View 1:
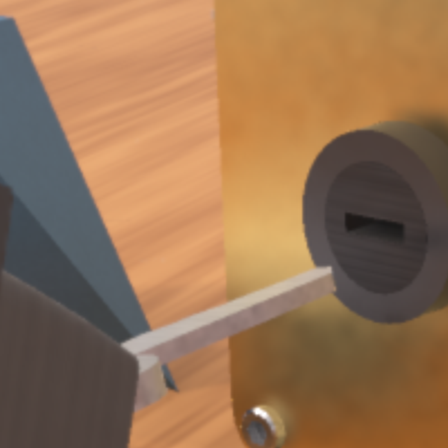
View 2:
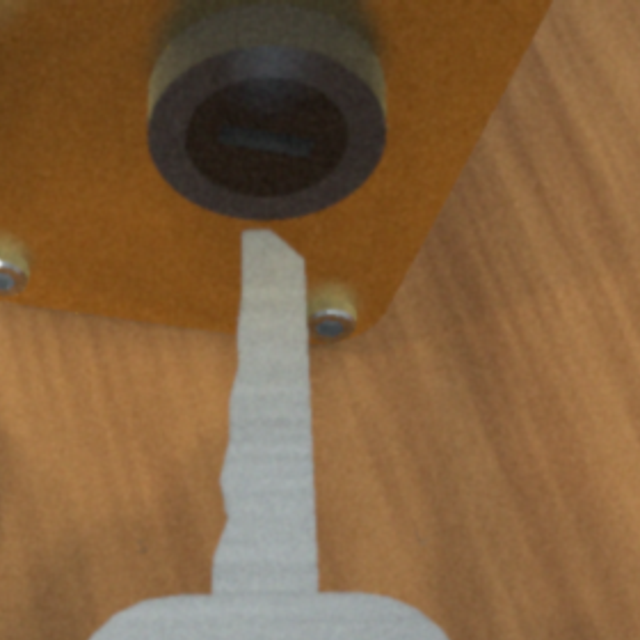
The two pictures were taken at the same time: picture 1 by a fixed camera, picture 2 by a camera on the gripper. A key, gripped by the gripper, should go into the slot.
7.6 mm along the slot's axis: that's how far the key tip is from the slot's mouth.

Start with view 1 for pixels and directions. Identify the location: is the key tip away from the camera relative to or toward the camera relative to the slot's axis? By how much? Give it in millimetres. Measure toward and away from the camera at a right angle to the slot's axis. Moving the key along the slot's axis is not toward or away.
1.3 mm away
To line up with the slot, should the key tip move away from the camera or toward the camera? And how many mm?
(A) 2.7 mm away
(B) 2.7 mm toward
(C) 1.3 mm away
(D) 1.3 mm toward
D
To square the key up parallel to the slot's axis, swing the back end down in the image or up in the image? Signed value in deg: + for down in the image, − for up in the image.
-2
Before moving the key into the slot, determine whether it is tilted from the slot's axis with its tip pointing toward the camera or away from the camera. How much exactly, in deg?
1 degree away
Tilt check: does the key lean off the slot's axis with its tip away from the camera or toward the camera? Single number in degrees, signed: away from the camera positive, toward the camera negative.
1
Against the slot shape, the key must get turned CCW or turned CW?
CW
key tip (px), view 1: [324, 276]
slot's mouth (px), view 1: [375, 228]
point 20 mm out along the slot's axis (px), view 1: [236, 274]
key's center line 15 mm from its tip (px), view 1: [221, 319]
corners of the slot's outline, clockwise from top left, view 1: [345, 212], [404, 223], [405, 244], [345, 232]
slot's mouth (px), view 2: [266, 140]
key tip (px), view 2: [256, 237]
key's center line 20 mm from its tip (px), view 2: [261, 452]
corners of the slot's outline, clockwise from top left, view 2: [223, 123], [315, 139], [308, 156], [217, 141]
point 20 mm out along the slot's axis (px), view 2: [266, 339]
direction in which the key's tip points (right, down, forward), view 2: [0.00, -0.91, 0.42]
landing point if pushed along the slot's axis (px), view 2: [256, 167]
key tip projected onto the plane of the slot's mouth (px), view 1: [375, 259]
